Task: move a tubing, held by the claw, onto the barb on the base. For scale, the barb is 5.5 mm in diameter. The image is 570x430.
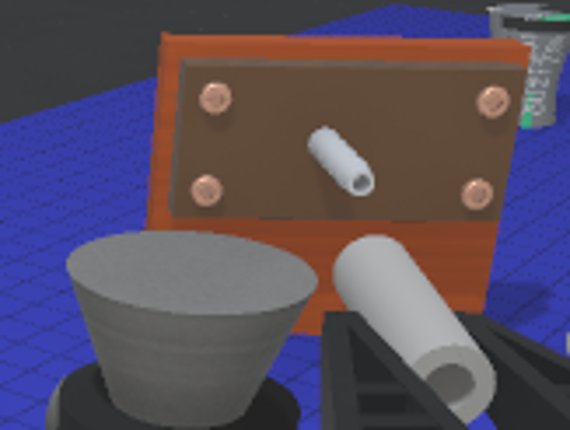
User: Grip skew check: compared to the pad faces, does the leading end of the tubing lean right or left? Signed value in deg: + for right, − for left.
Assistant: +4
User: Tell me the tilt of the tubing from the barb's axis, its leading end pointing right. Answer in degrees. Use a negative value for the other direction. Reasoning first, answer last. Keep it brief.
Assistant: Leading end at (371, 271)
30 mm back along its center line: (427, 355)
If it were straight, that would be at (439, 356)
The difference has a component of 12.8 px left
At about 8.31 px/mm, that's 12.8 / 8.31 = 1.5 mm
Its tail end leans asin(1.5 / 30) = 3° that way, so its leading end points right
So: +3
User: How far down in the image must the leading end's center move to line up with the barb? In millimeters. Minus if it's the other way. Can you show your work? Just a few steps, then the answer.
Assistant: Leading end at (371, 271), barb at (361, 183)
Gap along the axis ≈ 40.8 mm
Pushed straight on, it lands at (302, 186)
Its miss has a component of 2.5 px down in the image
Scale that way ≈ 6.0 px/mm
Offset = 2.5 / 6.0 = 0.4 mm
So: -0.4
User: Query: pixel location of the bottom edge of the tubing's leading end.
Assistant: (366, 306)
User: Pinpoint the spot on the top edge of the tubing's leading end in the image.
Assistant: (376, 234)
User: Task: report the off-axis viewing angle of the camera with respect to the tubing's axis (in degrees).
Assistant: 24 degrees
